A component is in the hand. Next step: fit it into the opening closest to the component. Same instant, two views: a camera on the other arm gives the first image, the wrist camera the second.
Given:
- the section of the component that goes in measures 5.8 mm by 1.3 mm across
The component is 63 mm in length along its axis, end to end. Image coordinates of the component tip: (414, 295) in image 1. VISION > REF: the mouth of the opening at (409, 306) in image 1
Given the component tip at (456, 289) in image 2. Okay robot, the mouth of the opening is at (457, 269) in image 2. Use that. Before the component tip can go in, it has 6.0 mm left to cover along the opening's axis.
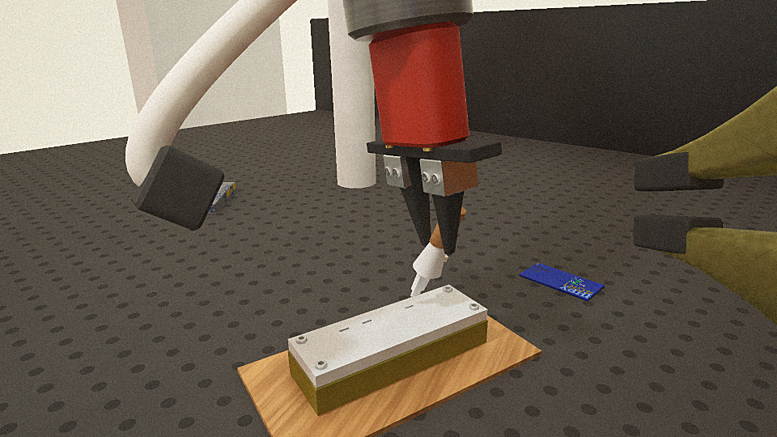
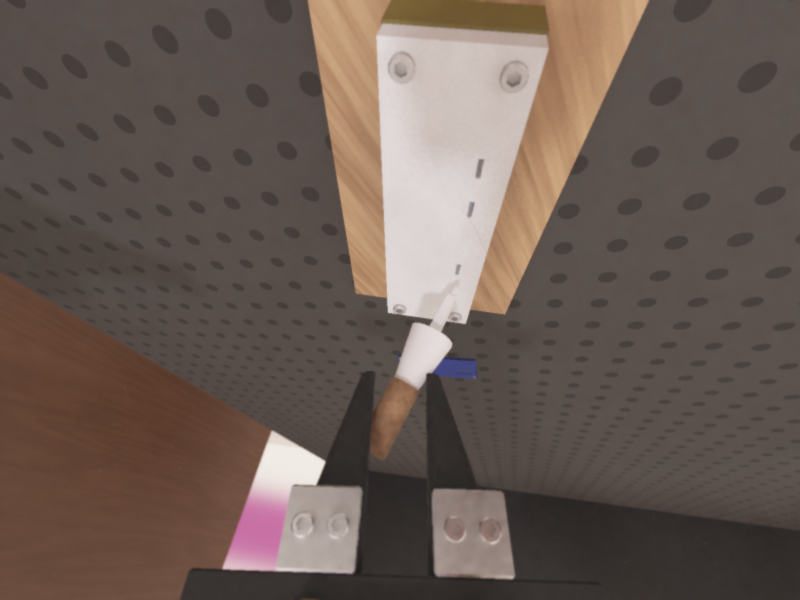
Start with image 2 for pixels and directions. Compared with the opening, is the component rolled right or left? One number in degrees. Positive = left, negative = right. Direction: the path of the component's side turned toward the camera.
0

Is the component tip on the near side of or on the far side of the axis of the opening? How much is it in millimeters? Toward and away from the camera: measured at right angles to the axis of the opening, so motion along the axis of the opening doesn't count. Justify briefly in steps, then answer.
Image 2: tip at (456, 289), opening at (457, 269)
Image 1: tip at (414, 295), opening at (409, 306)
Let g be the gap along the axis, d the offset away from image 2's camera, and s the offset to the right in image 2
s ≈ 0.3 mm
In image 2 it looks 7.2 mm out along the axis: 0.76 g + 0.64 d = 7.2
In image 1 it looks 3.0 mm across the axis (right is positive): 0.78 d - 0.63 s = 3.0
Solving: g = 6.0 mm, d = 4.1 mm
=> 4.1 mm to the far side

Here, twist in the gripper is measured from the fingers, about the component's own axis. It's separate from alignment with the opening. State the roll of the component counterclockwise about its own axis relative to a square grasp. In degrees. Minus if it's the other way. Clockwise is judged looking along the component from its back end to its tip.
4

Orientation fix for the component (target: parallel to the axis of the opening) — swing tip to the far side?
Yes

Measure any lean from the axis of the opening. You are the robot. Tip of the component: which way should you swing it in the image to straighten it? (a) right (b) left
b

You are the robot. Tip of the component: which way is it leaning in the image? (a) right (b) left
a
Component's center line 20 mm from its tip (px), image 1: (426, 270)
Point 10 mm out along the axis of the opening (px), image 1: (409, 291)
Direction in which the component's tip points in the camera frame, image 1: [-0.32, 0.80, 0.50]
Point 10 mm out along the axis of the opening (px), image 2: (455, 291)
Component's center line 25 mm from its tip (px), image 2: (425, 347)
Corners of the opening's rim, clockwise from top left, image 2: (456, 264), (461, 264), (458, 275), (454, 274)
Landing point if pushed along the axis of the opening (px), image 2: (457, 276)
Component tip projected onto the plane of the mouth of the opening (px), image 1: (414, 304)

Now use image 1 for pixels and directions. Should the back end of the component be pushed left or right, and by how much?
Left, 19°

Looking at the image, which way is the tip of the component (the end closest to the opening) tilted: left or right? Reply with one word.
left

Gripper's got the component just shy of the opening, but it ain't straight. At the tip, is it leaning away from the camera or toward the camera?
Away
